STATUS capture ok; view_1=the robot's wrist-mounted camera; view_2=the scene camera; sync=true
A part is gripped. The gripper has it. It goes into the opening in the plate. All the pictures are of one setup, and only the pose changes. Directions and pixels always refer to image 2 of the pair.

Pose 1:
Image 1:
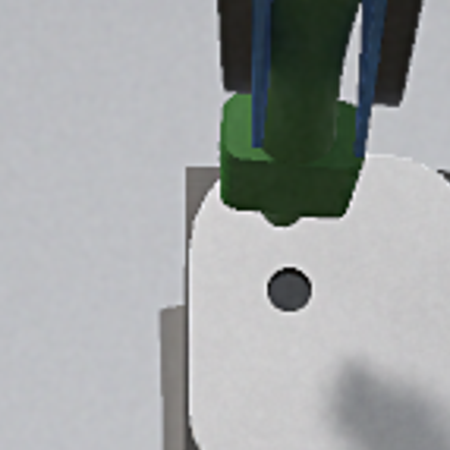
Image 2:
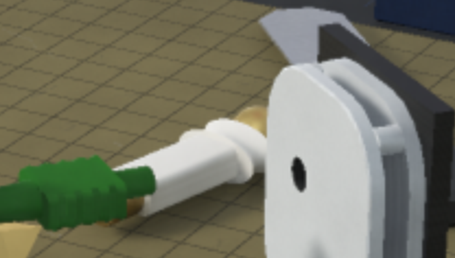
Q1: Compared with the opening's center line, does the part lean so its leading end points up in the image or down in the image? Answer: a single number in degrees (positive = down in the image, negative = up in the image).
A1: -1
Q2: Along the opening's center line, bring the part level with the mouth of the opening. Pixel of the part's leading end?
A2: (296, 156)
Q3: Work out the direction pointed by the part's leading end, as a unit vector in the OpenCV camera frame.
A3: [0.87, -0.19, 0.45]

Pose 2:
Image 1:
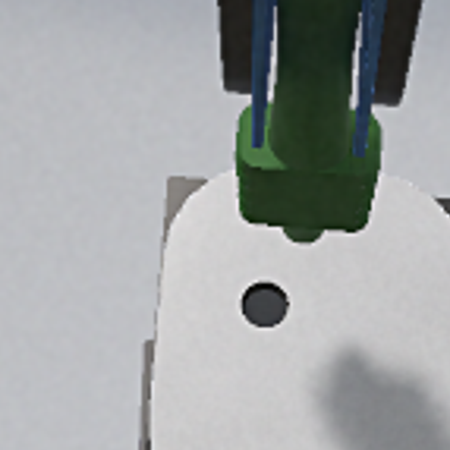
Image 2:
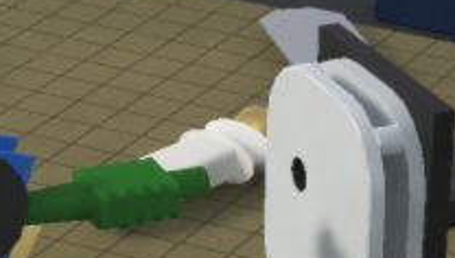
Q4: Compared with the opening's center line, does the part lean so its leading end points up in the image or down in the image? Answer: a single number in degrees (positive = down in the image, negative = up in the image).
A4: 0
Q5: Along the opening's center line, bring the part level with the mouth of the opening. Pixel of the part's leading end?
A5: (310, 163)
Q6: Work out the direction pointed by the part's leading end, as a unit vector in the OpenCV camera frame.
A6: [0.89, -0.18, 0.41]

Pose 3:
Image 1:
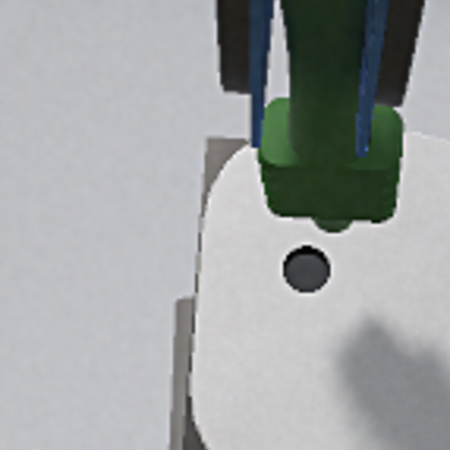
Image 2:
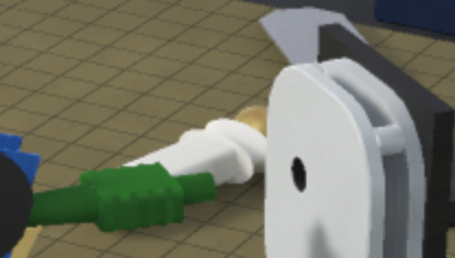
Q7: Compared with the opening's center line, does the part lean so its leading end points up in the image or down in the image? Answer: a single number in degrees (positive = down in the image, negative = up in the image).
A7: +1
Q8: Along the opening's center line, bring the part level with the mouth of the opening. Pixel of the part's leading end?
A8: (305, 171)
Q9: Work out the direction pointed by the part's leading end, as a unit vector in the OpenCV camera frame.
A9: [0.92, -0.16, 0.37]

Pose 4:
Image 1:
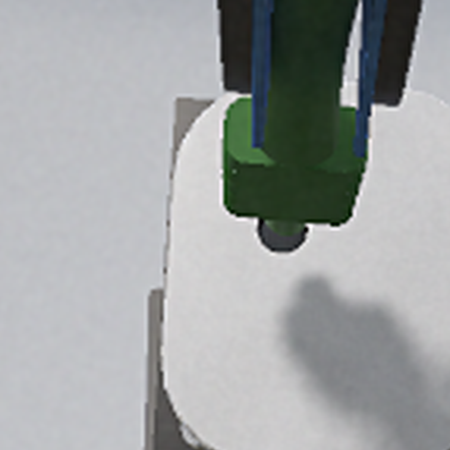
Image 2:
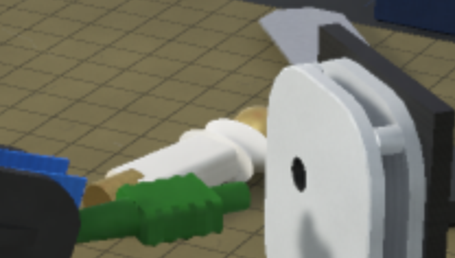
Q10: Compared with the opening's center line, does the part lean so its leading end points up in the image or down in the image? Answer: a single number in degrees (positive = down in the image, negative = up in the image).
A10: -1
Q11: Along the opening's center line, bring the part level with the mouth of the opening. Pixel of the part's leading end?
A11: (299, 186)
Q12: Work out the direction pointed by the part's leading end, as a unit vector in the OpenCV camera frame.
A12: [0.88, -0.21, 0.43]

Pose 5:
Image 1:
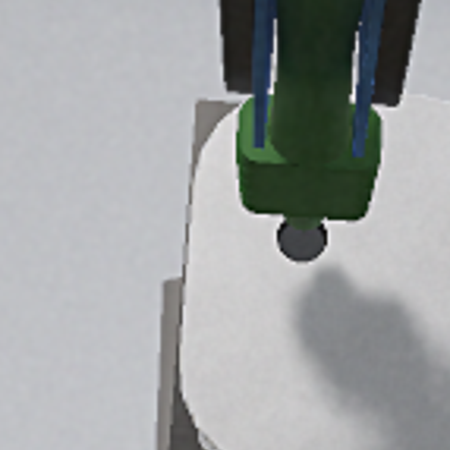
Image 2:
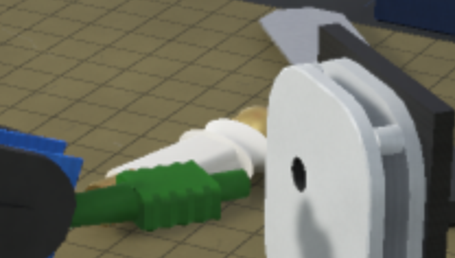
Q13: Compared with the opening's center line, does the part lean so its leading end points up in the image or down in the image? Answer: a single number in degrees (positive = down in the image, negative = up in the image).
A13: 0
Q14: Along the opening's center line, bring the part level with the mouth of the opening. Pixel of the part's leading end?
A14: (299, 174)
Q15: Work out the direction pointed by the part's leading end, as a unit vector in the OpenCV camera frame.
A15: [0.89, -0.18, 0.41]

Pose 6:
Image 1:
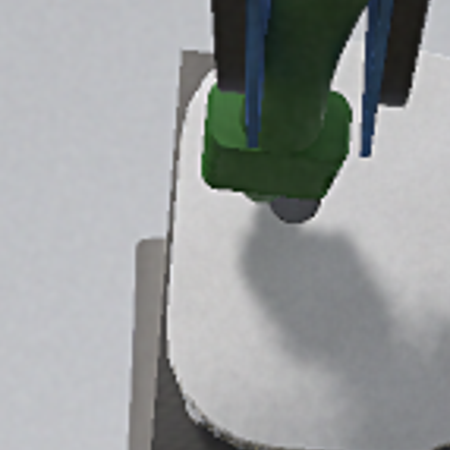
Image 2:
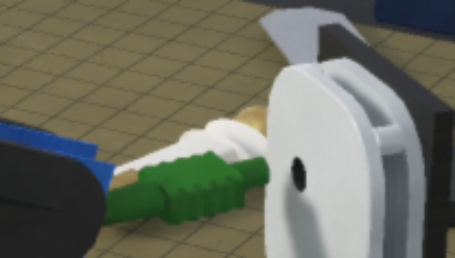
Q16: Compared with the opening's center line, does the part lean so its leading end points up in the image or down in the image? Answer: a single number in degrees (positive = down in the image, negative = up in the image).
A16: -4
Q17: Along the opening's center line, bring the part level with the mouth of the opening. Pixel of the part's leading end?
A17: (289, 166)
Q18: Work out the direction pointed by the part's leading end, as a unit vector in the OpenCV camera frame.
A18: [0.86, -0.25, 0.43]
